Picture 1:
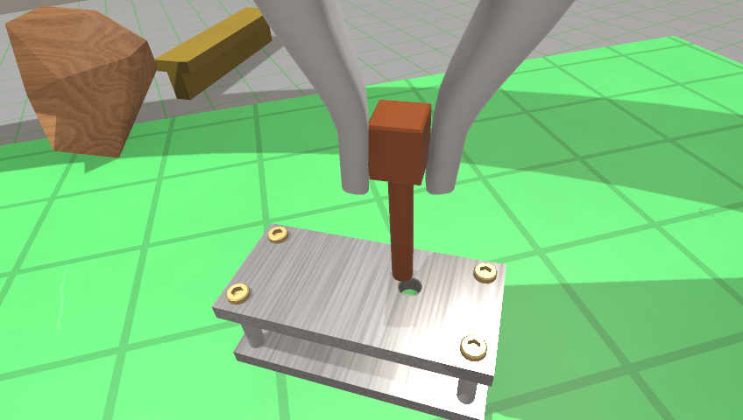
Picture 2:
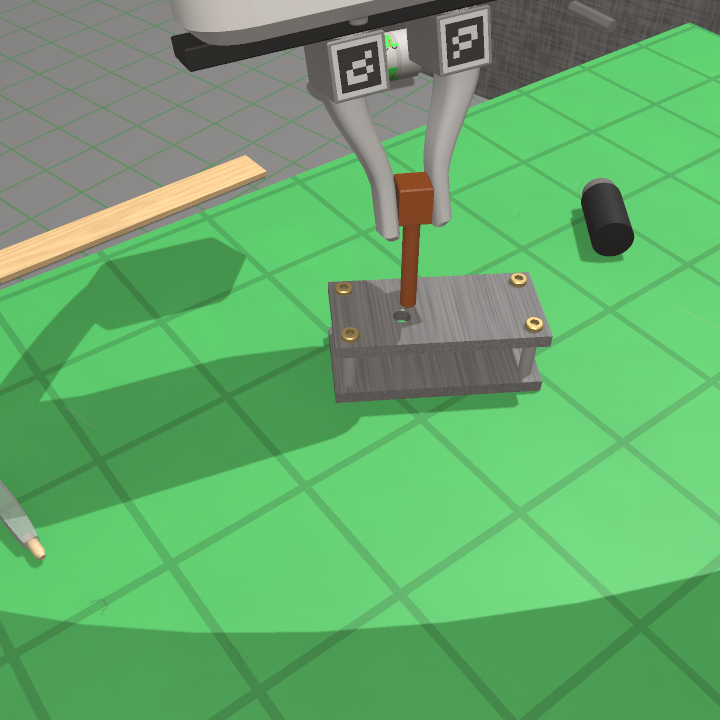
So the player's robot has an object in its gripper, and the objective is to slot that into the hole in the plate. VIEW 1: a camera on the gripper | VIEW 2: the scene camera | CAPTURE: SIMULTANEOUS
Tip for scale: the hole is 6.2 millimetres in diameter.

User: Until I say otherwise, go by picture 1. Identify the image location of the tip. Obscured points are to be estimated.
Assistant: (402, 274)
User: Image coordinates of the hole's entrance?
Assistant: (409, 286)
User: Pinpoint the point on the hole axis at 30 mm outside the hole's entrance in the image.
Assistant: (409, 204)
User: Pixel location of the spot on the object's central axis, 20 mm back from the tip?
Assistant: (401, 222)
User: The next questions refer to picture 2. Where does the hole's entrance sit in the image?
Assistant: (402, 315)
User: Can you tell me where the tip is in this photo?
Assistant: (407, 304)
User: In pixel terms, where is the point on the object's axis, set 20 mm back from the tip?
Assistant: (410, 258)
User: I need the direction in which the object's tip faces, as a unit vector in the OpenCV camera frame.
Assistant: [0.00, 0.74, 0.67]
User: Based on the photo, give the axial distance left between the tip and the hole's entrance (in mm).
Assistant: 4.9
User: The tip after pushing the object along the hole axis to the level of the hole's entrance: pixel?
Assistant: (407, 314)
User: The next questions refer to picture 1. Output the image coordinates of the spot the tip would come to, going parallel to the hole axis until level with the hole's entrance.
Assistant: (402, 286)
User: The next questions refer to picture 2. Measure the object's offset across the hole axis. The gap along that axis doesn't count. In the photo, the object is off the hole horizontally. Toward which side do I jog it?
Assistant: The left side
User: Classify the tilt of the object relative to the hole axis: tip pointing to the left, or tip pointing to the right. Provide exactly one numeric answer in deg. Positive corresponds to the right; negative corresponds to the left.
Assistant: +1
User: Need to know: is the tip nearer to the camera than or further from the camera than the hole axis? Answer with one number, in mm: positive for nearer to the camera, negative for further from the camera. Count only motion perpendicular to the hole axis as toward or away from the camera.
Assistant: -0.8
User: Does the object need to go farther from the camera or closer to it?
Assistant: Closer to the camera, by 0.8 mm.
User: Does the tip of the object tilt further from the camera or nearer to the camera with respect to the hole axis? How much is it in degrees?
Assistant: 2° nearer
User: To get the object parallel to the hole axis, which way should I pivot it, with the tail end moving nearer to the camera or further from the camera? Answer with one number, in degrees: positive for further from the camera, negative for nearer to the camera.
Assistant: -2
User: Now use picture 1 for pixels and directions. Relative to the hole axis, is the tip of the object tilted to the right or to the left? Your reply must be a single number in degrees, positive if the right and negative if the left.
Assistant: 0
